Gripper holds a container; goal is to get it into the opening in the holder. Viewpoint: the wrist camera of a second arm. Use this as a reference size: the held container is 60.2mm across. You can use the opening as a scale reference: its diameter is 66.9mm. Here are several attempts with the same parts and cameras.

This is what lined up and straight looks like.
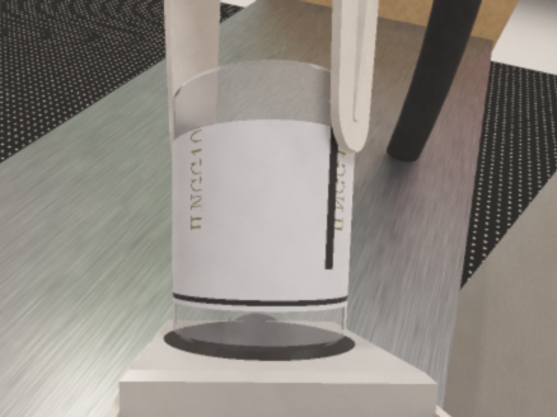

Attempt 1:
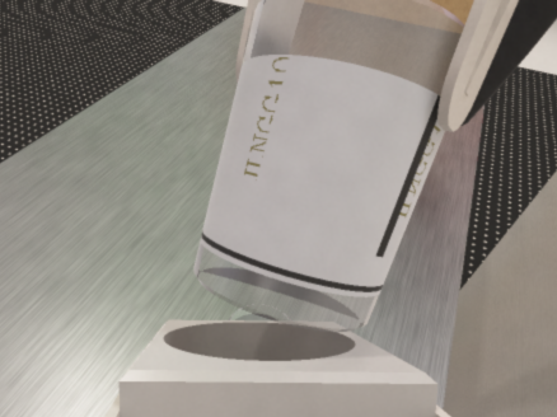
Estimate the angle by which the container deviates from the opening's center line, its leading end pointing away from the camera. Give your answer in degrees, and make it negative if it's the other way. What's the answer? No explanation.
11
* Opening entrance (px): (257, 337)

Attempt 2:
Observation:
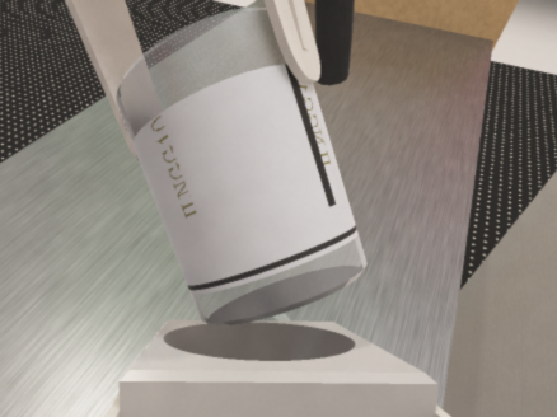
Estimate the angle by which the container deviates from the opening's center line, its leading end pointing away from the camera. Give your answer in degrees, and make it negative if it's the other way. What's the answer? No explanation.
6
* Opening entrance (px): (257, 337)

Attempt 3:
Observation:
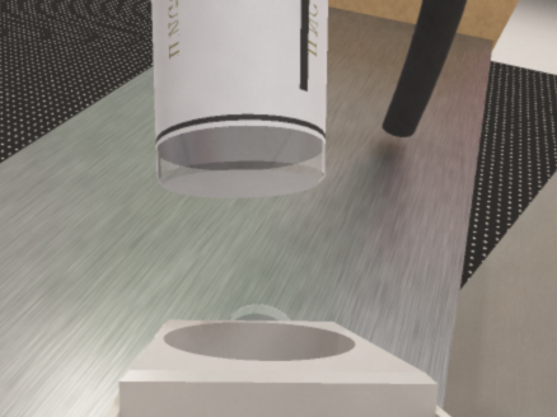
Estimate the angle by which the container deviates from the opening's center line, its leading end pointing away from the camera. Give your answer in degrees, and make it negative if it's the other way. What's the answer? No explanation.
0
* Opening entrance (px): (257, 337)
